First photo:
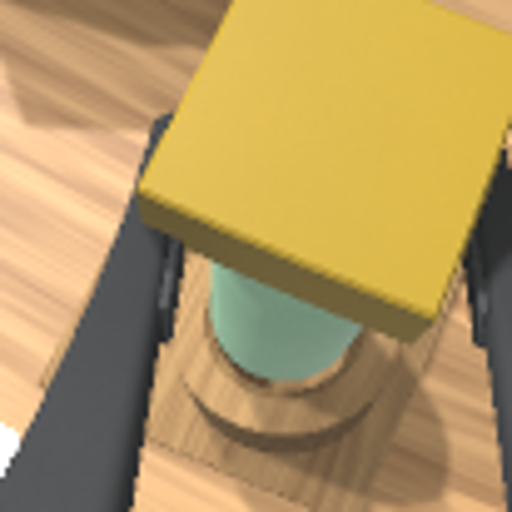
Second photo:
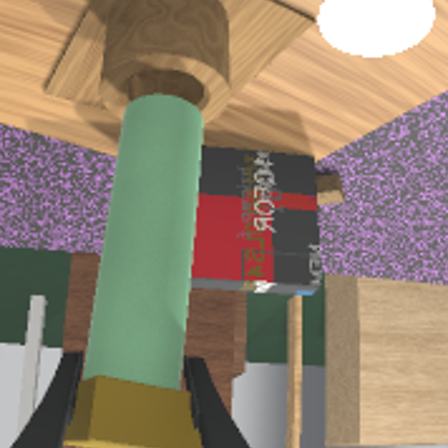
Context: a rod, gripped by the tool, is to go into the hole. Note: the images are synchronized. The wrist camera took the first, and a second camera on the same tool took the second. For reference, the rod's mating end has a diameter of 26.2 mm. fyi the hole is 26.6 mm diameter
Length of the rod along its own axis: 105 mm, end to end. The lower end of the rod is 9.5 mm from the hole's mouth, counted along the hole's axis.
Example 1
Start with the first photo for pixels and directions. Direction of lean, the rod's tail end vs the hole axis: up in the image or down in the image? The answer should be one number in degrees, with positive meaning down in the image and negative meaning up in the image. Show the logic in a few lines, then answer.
Leading end at [284, 310]
50 mm back along its center line: [305, 248]
If it were straight, that would be at [286, 229]
The difference has a component of 19.0 px down in the image
At about 6.75 px/mm, that's 19.0 / 6.75 = 2.8 mm
Its tail end leans asin(2.8 / 50) = 3° that way, so its leading end points up in the image
So: 3

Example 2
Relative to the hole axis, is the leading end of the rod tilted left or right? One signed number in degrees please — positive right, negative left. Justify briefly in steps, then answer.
Leading end at [284, 310]
50 mm back along its center line: [305, 248]
If it were straight, that would be at [286, 229]
The difference has a component of 18.6 px right
At about 7.2 px/mm, that's 18.6 / 7.2 = 2.6 mm
Its tail end leans asin(2.6 / 50) = 3° that way, so its leading end points left
So: -3

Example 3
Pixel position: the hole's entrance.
[285, 321]

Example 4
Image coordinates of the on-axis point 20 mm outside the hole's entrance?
[285, 296]

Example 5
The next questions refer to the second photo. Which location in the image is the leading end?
[163, 119]

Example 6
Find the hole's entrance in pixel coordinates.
[164, 96]

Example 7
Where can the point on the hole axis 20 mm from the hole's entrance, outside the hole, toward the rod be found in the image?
[161, 146]

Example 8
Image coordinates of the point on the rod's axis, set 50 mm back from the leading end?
[146, 258]

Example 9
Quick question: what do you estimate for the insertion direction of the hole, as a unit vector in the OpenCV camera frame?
[0.07, -0.95, 0.29]

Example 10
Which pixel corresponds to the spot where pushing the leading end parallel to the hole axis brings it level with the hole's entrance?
[164, 96]

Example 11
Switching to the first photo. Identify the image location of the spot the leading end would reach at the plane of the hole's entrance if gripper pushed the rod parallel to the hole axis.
[284, 321]
